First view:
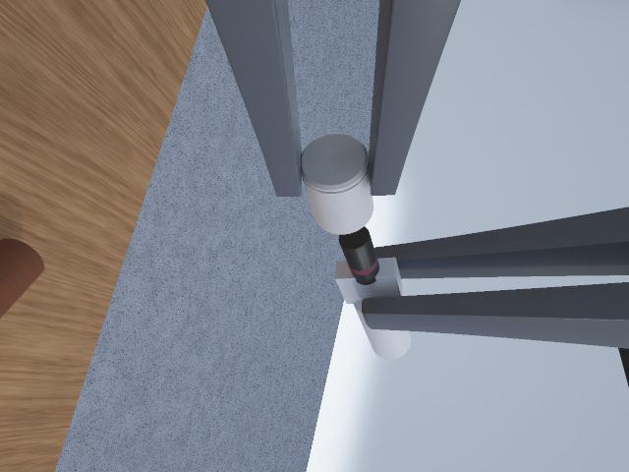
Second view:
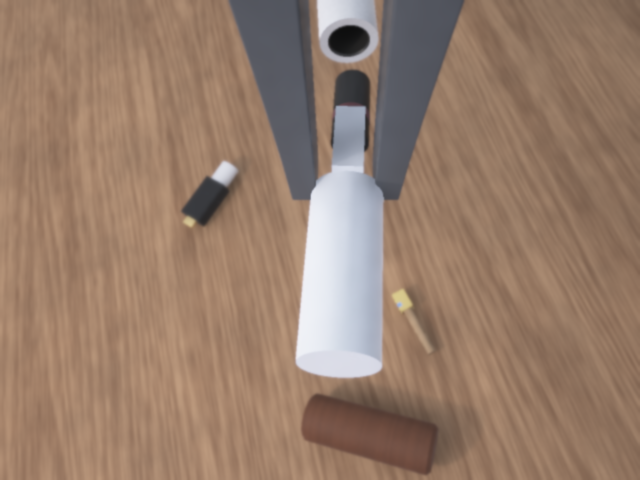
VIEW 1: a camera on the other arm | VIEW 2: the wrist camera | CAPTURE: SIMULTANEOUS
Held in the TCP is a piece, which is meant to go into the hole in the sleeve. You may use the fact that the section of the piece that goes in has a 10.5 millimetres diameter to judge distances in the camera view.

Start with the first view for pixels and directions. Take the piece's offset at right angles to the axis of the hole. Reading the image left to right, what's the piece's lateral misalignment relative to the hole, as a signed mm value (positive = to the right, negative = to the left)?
+1.6 mm
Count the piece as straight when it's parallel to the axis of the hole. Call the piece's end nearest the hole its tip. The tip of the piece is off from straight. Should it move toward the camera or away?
toward
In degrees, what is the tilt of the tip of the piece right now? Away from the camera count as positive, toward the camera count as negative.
+7°
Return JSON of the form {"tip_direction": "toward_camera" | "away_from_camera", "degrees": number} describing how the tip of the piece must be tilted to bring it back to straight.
{"tip_direction": "toward_camera", "degrees": 7}
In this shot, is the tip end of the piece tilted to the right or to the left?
It's tilted to the left.
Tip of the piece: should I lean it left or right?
Right.
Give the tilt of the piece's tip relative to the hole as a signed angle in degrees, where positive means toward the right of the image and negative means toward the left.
-5°
